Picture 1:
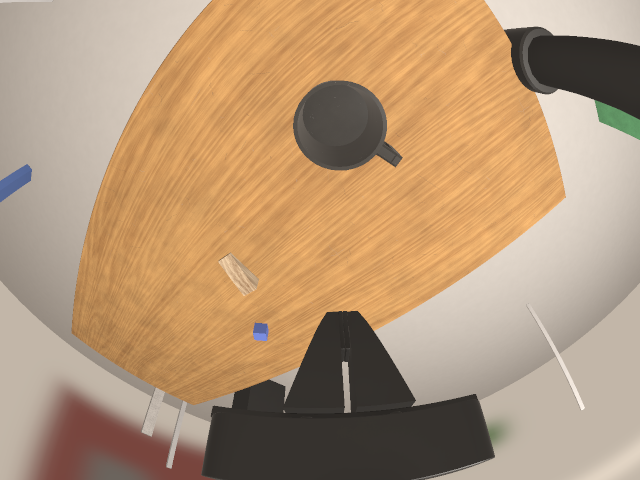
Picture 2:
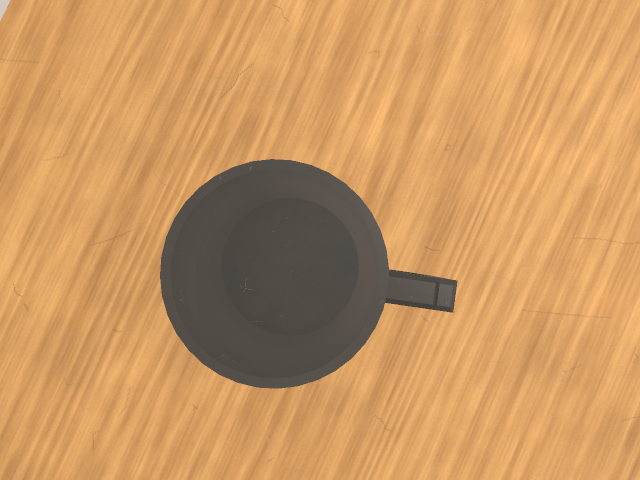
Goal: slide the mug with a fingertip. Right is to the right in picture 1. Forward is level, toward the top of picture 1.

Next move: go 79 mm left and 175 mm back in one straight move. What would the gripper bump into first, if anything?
Nothing
